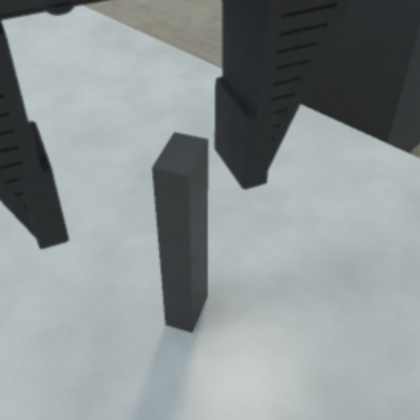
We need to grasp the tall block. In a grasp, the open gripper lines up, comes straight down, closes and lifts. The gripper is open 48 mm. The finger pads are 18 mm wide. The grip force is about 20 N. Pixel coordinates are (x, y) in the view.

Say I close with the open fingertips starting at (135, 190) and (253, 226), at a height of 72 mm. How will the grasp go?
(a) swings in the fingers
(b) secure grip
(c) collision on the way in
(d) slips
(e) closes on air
b
